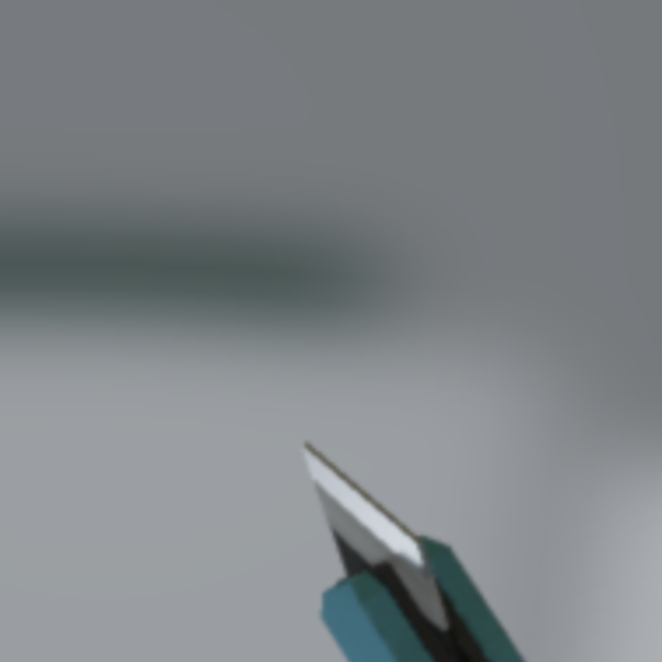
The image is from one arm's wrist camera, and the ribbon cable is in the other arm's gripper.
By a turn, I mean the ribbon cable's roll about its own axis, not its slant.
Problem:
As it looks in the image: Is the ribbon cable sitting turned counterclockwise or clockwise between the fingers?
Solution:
clockwise
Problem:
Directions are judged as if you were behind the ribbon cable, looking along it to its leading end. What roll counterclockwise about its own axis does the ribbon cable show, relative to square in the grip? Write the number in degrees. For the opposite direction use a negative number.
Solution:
4
